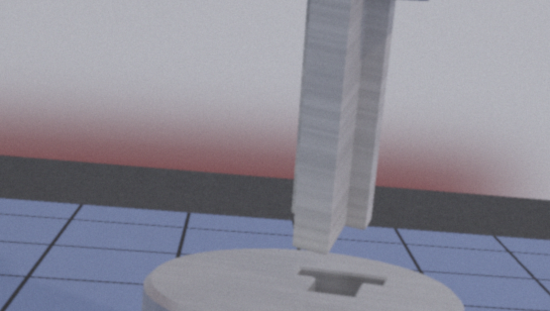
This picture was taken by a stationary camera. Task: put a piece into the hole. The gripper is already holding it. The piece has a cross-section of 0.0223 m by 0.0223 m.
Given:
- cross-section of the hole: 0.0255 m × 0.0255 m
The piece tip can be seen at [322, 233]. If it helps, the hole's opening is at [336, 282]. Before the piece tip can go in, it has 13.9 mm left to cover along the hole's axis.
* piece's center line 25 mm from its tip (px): [329, 157]
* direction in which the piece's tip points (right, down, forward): [-0.11, 0.86, 0.49]
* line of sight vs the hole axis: 75.4 degrees
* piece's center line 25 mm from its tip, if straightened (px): [330, 146]
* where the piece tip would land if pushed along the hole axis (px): [317, 280]
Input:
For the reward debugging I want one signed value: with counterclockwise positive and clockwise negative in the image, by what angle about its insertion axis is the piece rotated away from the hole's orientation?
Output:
-6.9°
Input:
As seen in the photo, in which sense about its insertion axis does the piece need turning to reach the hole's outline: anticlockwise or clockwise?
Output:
anticlockwise
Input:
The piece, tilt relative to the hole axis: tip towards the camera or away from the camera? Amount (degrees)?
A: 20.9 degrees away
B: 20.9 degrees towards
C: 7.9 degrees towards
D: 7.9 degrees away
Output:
A
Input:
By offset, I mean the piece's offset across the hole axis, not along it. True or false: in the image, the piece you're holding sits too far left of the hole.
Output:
True
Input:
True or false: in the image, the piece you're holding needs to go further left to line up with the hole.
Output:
False
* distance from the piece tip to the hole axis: 5 mm
